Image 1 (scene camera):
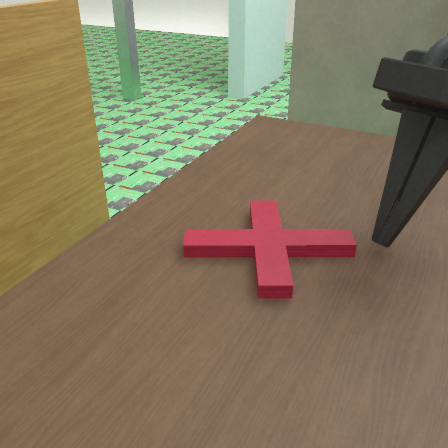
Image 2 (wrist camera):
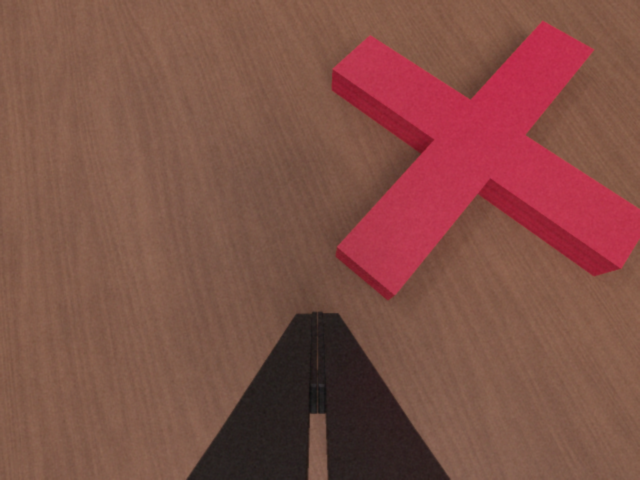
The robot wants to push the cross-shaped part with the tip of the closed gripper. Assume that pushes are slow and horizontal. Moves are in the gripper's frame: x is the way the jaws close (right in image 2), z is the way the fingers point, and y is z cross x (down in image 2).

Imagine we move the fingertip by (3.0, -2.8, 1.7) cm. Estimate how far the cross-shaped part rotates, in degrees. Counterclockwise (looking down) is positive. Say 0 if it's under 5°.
0

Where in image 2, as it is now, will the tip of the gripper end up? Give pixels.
(393, 236)

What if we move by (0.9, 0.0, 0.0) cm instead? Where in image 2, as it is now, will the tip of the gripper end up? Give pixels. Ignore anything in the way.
(341, 321)

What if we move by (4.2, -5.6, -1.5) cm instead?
(465, 158)

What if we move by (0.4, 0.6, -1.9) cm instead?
(330, 367)

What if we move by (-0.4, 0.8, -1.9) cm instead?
(305, 374)
